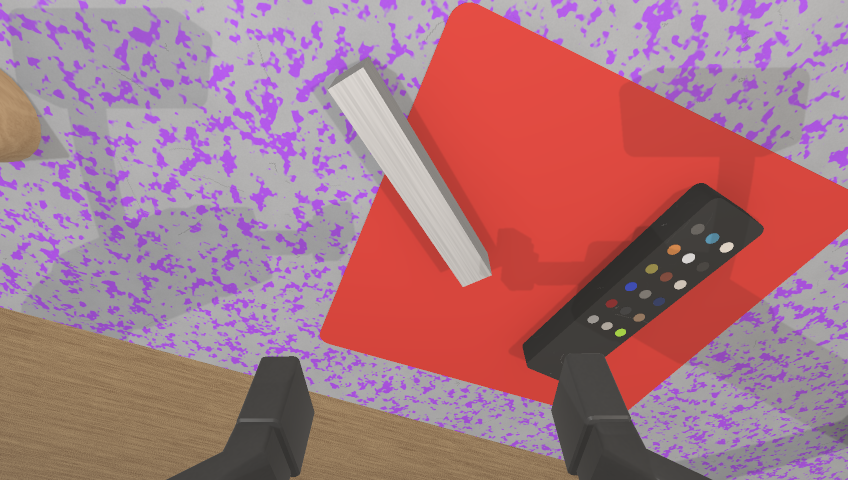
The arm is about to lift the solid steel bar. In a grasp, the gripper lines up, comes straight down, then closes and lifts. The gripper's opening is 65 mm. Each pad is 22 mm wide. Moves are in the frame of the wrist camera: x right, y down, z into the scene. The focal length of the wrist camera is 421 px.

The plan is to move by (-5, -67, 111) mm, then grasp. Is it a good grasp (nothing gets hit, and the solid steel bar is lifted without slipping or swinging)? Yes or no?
Yes
